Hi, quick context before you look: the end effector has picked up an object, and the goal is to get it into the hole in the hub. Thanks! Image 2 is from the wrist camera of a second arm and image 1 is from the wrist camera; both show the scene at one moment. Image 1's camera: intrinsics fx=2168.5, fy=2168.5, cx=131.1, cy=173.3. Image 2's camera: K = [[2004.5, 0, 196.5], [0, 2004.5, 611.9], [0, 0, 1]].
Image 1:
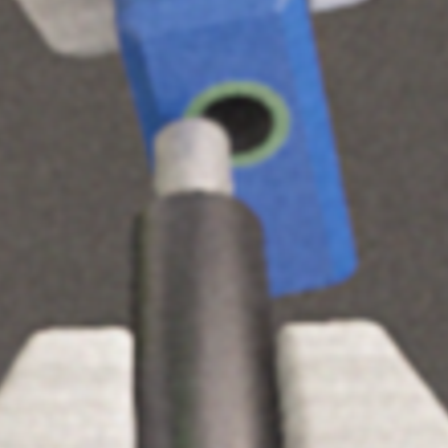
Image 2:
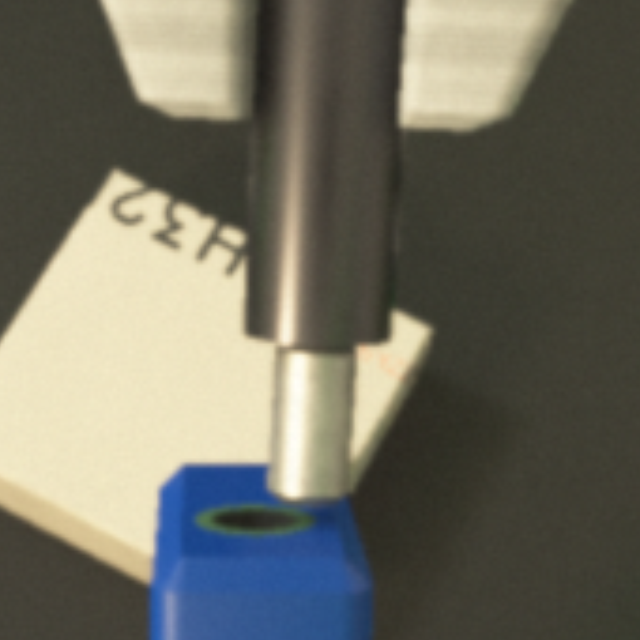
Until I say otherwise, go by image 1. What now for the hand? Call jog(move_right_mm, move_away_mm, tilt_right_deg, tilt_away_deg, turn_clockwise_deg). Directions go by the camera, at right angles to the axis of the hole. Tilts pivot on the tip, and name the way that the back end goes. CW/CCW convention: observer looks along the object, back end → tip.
jog(3.5, 0.1, 2, -2, 0)
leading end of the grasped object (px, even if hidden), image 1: (190, 141)
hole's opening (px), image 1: (235, 124)
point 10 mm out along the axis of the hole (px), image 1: (248, 209)
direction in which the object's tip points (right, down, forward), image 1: [-0.02, -0.65, 0.76]
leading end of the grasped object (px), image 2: (307, 501)
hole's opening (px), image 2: (255, 520)
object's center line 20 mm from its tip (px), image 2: (325, 196)
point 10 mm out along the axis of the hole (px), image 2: (256, 372)
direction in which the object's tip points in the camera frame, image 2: [-0.04, 0.96, 0.26]
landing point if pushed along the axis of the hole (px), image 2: (307, 521)
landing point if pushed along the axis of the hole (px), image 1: (189, 129)
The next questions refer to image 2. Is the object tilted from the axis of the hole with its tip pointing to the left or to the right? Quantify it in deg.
left, 2°
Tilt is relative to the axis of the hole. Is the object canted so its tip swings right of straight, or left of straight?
Left
